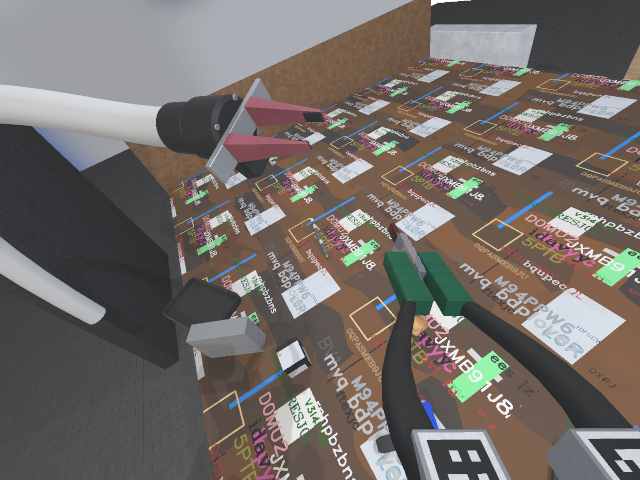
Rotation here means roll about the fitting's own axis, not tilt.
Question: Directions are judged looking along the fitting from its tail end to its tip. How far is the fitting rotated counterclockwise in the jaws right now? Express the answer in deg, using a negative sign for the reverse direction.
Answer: -9
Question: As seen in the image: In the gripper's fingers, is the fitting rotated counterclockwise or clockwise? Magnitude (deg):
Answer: clockwise, 9°
